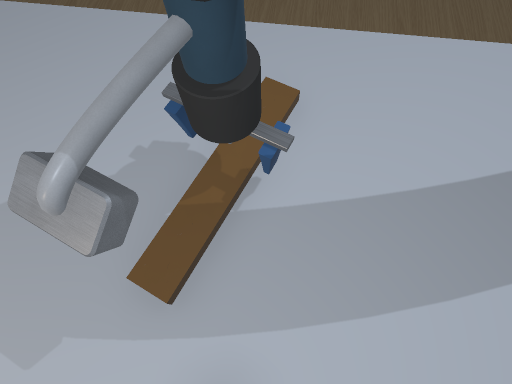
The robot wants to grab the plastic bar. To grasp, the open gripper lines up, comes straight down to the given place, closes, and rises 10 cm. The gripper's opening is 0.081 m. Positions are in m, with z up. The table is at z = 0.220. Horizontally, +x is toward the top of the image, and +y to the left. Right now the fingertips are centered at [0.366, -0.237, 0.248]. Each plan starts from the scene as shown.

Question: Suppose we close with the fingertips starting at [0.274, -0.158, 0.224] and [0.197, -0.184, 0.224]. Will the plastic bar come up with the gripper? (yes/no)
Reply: no

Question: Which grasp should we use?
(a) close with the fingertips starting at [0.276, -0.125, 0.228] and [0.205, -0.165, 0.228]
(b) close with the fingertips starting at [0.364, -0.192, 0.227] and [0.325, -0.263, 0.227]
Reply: (b)

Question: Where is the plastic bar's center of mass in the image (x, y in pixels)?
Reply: [224, 176]

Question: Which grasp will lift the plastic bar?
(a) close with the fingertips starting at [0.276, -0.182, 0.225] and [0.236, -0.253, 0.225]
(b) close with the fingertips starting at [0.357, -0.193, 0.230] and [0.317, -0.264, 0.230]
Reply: (b)

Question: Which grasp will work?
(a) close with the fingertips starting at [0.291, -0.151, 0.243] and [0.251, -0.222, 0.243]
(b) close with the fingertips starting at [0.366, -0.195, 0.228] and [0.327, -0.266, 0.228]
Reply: (b)

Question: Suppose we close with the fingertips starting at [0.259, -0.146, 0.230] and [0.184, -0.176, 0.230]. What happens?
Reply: A finger catches its edge, and pushes it aside.

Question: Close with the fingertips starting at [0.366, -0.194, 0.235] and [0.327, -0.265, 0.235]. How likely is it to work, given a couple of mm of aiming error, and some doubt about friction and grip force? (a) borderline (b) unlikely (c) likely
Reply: a
